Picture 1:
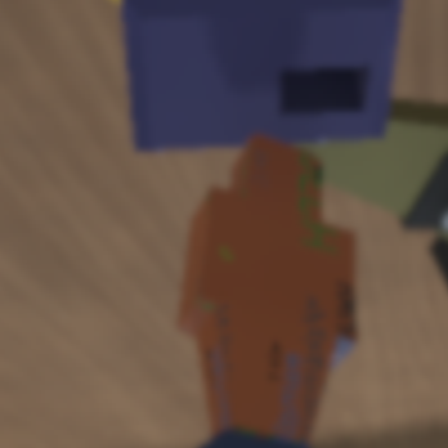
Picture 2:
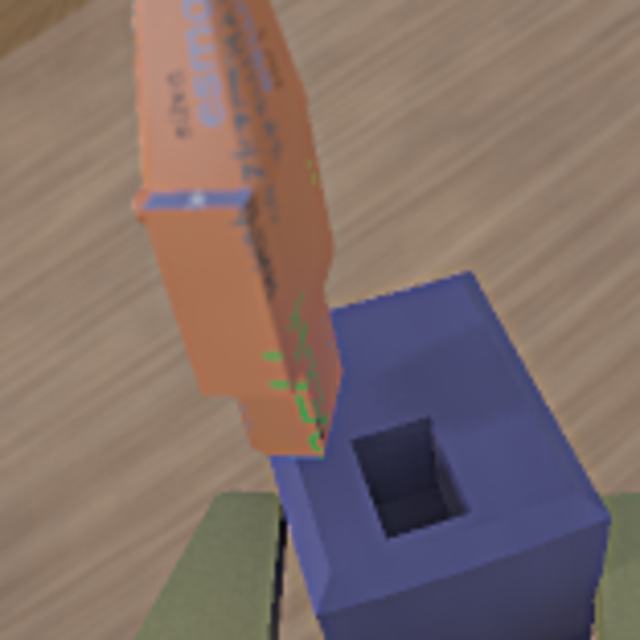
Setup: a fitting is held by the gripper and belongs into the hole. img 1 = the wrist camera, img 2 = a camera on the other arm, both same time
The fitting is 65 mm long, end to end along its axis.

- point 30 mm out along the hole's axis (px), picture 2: (367, 206)
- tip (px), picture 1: (276, 154)
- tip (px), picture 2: (303, 424)

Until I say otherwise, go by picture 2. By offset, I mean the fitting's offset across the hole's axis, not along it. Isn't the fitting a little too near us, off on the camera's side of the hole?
No

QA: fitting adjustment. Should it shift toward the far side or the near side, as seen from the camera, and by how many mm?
Near side, 5 mm

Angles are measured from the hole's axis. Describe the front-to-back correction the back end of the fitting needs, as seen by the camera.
Leaning toward the camera
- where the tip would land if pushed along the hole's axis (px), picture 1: (274, 136)
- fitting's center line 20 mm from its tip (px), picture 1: (270, 281)
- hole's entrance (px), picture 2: (409, 475)

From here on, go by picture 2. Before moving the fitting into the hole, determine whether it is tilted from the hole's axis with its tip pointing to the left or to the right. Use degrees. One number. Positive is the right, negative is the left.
0
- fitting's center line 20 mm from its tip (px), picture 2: (251, 230)
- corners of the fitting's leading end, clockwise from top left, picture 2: (284, 393), (337, 394), (323, 457), (266, 455)
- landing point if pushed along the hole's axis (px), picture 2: (309, 445)

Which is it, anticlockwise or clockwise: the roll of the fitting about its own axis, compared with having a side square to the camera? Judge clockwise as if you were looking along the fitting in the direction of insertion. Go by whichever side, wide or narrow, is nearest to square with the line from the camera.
clockwise

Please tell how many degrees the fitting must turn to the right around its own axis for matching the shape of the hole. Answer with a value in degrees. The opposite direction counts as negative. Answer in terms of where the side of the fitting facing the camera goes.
+23

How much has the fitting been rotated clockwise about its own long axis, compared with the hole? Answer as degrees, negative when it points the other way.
+23
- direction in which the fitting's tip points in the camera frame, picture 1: [0.04, -0.65, 0.76]
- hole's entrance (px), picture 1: (324, 90)
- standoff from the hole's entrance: 3 mm
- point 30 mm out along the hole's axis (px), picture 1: (366, 286)

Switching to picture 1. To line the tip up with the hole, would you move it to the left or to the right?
right

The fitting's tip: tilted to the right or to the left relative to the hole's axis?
right

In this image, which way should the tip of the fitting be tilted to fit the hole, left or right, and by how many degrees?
Left, 8 degrees

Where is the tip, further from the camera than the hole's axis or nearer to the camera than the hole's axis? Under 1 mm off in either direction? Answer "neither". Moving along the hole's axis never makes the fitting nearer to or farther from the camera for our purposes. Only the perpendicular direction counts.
further
